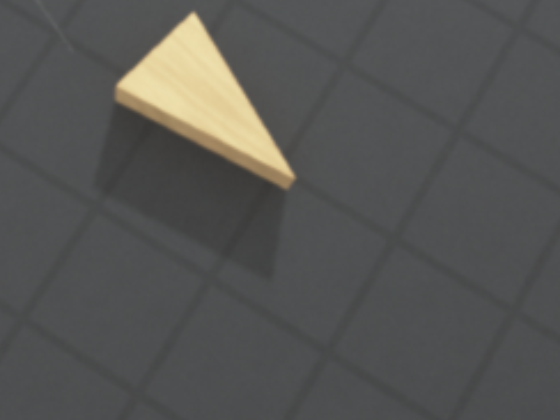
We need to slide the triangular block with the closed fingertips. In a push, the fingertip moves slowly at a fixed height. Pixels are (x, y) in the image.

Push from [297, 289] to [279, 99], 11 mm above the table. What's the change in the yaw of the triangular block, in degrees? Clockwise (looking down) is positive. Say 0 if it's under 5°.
-50
